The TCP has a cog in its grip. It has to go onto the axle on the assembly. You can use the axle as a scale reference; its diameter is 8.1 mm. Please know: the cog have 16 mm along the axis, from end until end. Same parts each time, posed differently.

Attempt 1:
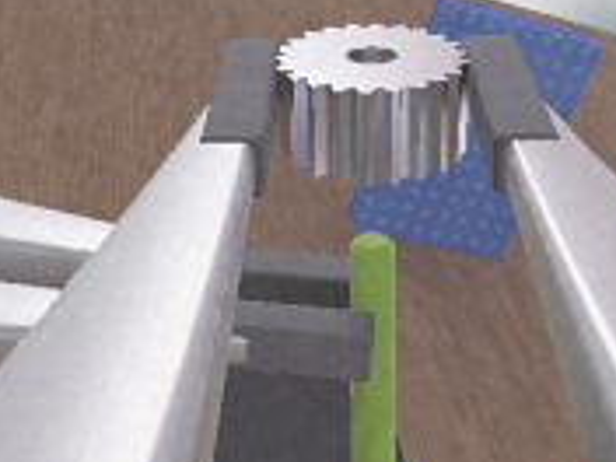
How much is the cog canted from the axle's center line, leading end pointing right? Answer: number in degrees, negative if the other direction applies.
0

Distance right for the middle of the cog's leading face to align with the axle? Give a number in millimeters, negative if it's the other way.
0.0

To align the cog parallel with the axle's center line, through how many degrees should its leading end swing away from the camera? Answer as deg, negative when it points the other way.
0

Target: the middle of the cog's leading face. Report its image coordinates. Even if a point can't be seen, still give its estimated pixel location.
x=371, y=141

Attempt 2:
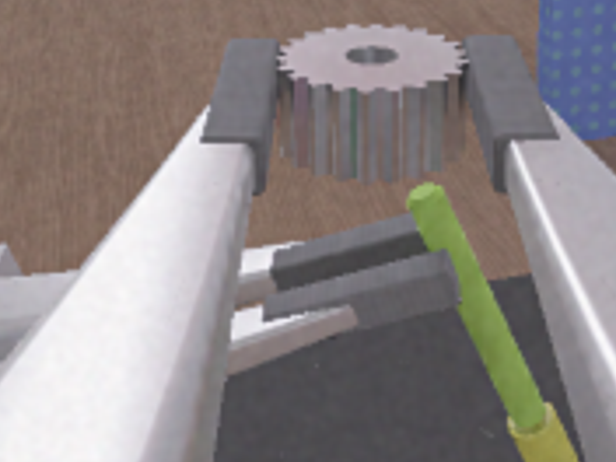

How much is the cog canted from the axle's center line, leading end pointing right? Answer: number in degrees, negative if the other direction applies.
-23

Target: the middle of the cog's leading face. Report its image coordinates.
x=371, y=141

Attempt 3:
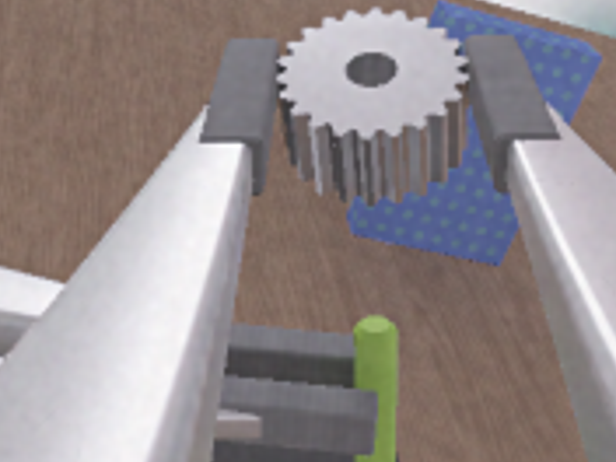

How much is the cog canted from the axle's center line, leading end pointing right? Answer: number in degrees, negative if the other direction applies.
3

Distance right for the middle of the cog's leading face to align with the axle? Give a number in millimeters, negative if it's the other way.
-0.1

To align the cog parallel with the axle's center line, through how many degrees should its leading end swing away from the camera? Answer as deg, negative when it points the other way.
-20

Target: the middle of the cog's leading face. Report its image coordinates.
x=375, y=136

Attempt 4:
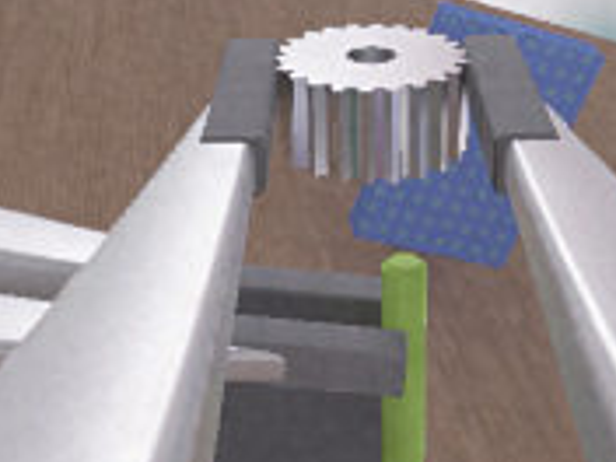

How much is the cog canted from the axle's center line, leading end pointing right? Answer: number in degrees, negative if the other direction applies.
0

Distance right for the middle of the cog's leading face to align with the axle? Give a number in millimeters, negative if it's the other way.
5.6

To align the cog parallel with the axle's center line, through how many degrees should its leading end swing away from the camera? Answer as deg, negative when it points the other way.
0

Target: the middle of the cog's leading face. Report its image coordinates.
x=372, y=141

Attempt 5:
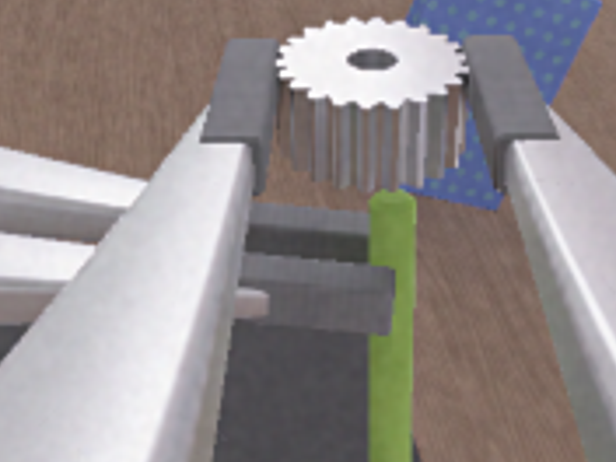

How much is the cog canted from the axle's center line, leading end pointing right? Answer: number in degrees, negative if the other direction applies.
-1

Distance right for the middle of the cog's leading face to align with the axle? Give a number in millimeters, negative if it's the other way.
3.8

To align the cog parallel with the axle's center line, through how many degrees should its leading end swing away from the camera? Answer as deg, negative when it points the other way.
-4

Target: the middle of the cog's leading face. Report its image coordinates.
x=370, y=141

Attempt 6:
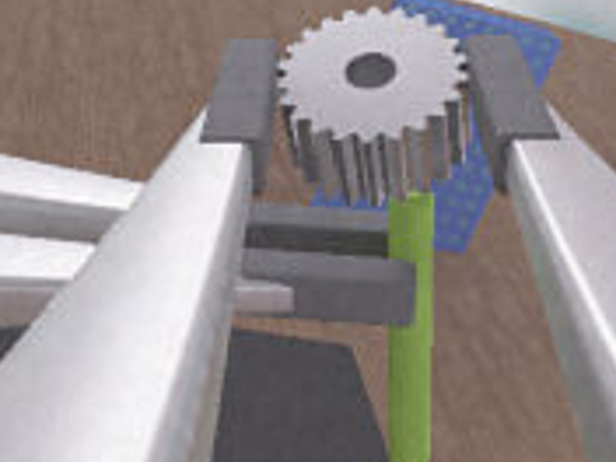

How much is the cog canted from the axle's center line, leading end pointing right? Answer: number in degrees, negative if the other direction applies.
4

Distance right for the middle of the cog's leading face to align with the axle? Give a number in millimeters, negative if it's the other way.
5.7

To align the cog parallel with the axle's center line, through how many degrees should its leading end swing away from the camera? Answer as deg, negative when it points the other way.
-23

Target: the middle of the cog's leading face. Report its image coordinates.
x=378, y=135

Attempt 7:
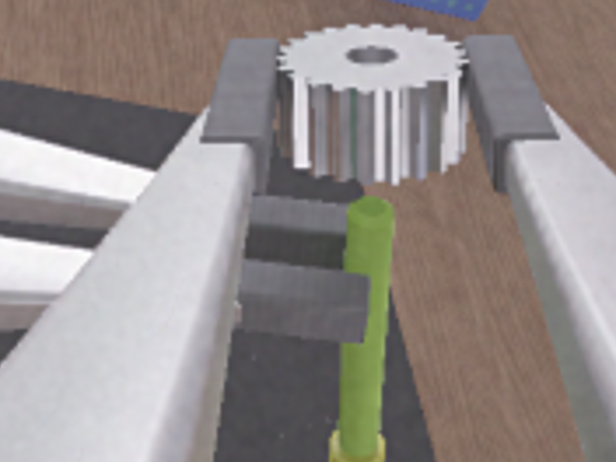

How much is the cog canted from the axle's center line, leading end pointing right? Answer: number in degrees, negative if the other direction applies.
3

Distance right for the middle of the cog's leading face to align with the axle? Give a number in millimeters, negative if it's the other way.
0.5

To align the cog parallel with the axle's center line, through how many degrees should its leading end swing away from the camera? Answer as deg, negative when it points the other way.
13

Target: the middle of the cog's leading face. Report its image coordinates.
x=371, y=141
